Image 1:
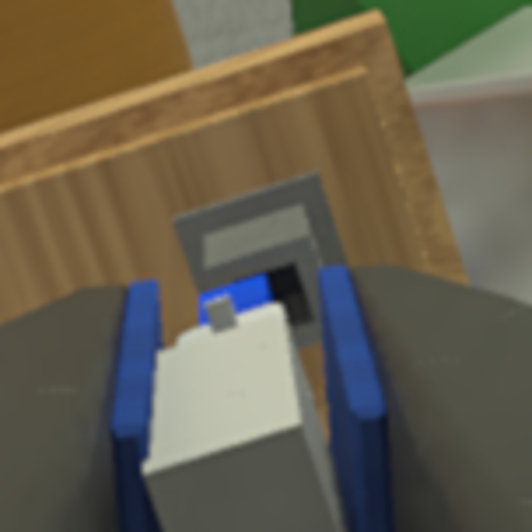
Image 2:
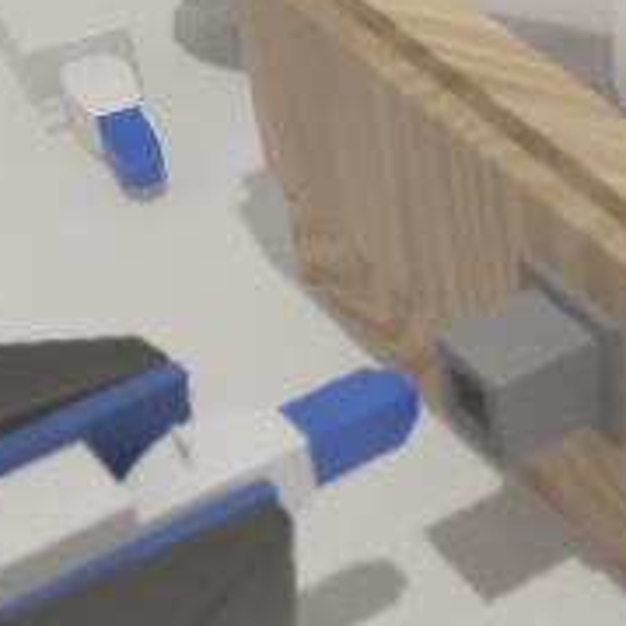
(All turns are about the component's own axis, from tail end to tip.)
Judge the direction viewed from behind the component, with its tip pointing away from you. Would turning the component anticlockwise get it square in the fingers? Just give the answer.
No
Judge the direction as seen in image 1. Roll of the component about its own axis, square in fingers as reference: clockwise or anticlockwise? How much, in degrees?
Anticlockwise, 14.2°
